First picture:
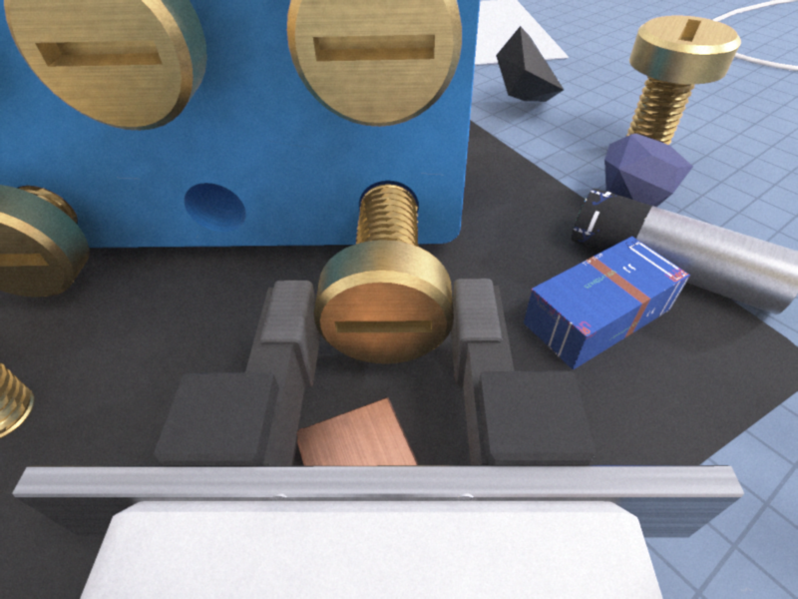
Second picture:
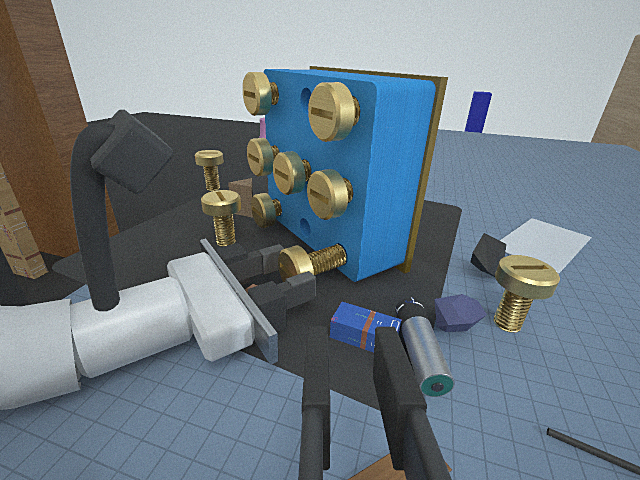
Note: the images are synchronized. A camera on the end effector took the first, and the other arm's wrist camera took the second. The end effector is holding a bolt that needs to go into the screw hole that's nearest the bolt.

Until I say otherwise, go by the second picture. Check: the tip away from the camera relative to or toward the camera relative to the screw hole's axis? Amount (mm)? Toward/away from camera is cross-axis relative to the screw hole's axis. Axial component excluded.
0 mm

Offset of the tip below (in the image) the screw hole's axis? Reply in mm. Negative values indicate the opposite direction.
0

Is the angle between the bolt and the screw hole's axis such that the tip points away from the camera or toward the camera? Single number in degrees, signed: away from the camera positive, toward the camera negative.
0
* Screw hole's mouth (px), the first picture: [388, 206]
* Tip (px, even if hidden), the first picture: [388, 207]
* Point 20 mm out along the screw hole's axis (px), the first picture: [387, 244]
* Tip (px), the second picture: [340, 254]
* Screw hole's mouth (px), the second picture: [340, 254]
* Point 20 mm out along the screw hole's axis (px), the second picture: [322, 260]
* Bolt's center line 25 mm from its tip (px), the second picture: [316, 262]
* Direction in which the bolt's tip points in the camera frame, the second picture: [0.83, -0.24, 0.50]
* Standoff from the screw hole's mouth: 0 mm
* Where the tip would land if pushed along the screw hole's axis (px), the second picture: [340, 254]
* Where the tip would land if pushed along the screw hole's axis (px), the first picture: [388, 206]
